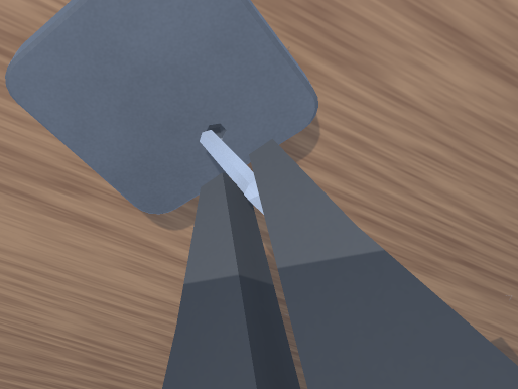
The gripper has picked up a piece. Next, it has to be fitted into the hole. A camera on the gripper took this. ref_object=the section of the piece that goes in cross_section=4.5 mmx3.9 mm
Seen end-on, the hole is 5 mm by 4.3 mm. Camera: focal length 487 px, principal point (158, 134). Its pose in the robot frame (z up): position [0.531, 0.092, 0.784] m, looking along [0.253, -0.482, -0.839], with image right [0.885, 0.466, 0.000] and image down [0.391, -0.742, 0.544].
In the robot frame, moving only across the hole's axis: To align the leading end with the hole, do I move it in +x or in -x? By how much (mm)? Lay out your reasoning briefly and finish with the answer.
Move right ≈ 2.1 mm, along [0.78, 0.63, 0.00]
Move away from the camera ≈ 0.8 mm, along [0.63, -0.78, 0.00]
x: 2.1 × 0.78 + 0.8 × 0.63 = 2.1 mm
Answer: +x, 2.1 mm
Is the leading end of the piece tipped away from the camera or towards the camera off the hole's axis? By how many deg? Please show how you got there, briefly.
Leading end at (208, 138)
30 mm back along its center line: (256, 190)
If it were straight, that would be at (221, 227)
The difference has a component of 25.1 px towards the camera
At about 4.1 px/mm, that's 25.1 / 4.1 = 6.1 mm
Its back end leans asin(6.1 / 30) = 12° that way, so its leading end points away from the camera
Answer: away, 12°
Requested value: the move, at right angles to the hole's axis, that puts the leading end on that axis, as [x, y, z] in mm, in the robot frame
[2.1, 0.7, 0.0]
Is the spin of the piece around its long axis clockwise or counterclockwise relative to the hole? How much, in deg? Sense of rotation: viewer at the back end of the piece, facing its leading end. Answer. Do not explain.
counterclockwise, 2°
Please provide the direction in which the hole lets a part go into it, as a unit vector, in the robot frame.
[0.00, 0.00, -1.00]
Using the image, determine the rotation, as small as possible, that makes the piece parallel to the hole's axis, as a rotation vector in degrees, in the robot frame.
[18, -3, 0]
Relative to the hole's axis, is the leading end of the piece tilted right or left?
left
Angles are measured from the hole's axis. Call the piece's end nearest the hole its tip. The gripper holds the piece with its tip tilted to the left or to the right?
The tip is tilted to the left.
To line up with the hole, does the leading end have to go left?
no
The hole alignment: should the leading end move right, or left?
right
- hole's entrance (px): (215, 132)
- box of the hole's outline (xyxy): [206, 124, 225, 140]
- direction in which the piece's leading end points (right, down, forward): [-0.20, -0.31, 0.93]
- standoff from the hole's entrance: 3.2 mm
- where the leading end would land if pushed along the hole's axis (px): (206, 131)
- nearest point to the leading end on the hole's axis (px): (217, 139)
